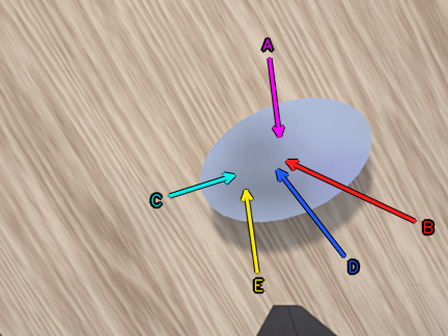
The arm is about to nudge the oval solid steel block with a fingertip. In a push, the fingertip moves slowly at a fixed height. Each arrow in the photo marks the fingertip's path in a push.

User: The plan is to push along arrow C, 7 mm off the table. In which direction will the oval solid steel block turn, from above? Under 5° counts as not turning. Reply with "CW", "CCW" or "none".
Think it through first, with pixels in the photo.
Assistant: The push goes from [170, 195] to [233, 175].
In the photo, it goes mostly right.
The center of mass is at [283, 160].
The push's line passes through the center of mass.
Pushing right, through the center of mass, slides it with almost no turn.
Answer: none
